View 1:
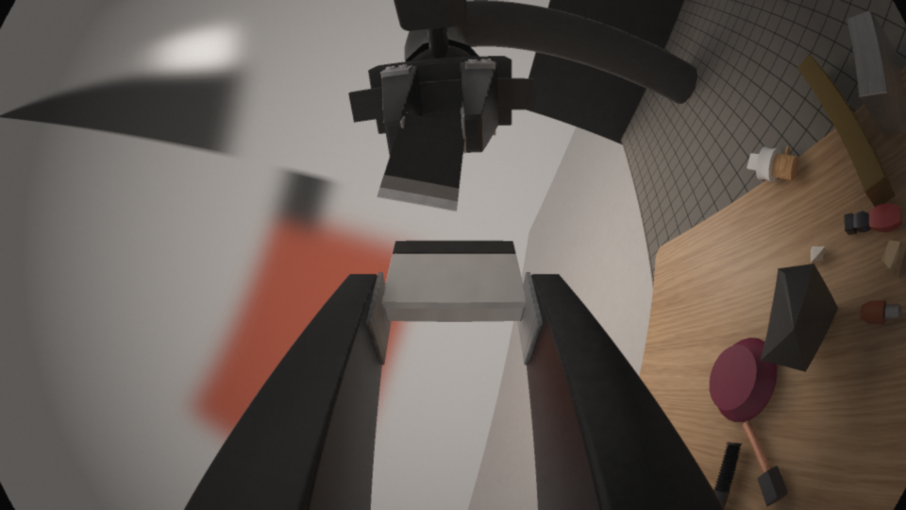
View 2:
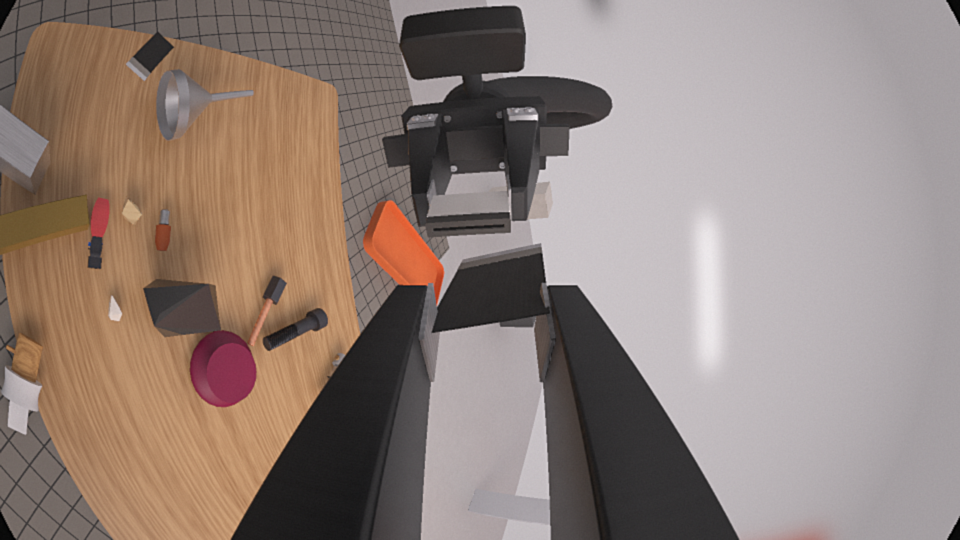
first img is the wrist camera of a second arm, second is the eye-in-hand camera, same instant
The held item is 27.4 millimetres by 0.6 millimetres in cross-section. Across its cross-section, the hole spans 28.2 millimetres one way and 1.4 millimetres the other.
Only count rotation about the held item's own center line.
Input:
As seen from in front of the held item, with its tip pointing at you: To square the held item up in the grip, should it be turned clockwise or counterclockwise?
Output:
Counterclockwise
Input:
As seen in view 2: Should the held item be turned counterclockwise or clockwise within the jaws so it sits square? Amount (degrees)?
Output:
Clockwise, 15°
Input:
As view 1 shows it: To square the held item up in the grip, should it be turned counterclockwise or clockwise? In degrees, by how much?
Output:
Counterclockwise, 15°
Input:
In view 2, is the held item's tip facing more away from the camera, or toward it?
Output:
Away
